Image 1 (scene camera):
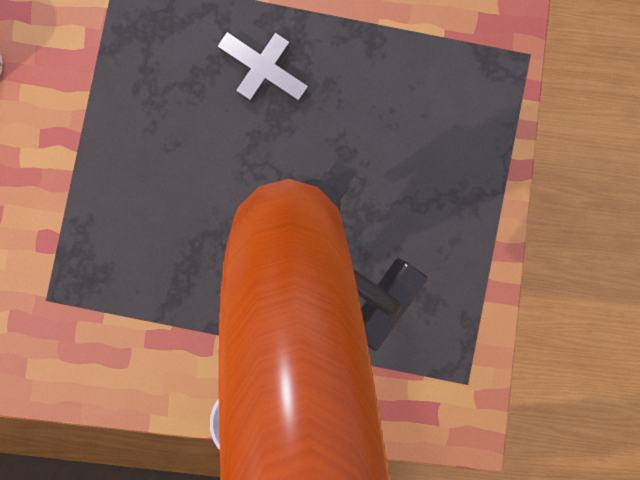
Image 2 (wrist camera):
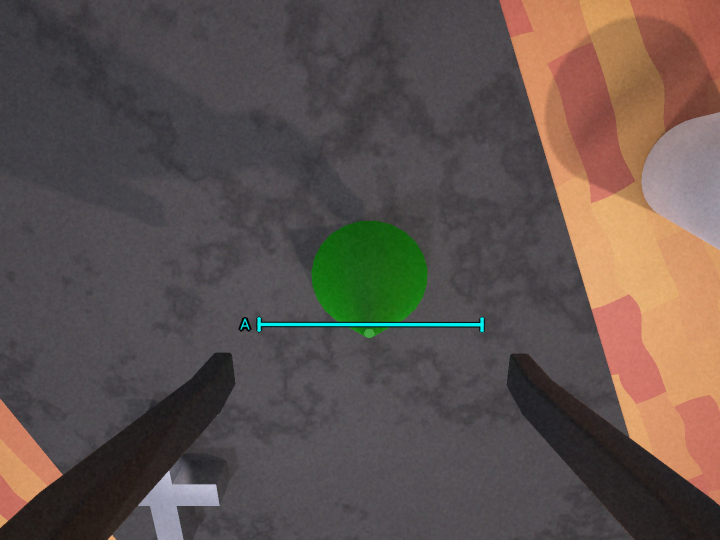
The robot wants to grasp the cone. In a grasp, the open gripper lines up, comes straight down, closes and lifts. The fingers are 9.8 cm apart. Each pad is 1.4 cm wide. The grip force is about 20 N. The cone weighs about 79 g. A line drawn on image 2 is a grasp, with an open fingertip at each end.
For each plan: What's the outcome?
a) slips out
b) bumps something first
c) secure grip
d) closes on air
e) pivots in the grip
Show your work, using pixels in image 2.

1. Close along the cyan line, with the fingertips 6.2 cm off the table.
Open fingertips: (259, 324) and (482, 324)
Way in: clear.
The fingers overlap it by 0.8 cm from their tips.
Width at the pads: 1.0 cm
Once gripped, the pads press on it about 25° from head-on.
Weight: about 79 g
Center of mass: (369, 289), 0.0 cm horizontally from the middle of where it's gripped
The pads can hold that.
Answer: c
